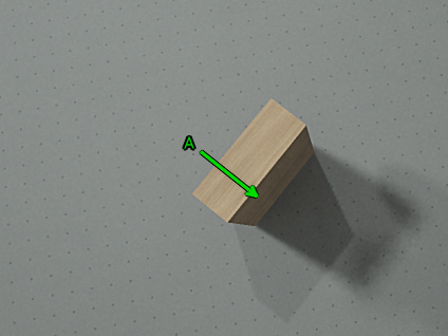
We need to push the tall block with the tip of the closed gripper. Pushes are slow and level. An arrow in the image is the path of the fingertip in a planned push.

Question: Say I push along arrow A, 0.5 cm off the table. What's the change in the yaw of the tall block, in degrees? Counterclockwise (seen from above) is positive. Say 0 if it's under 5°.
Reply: 17
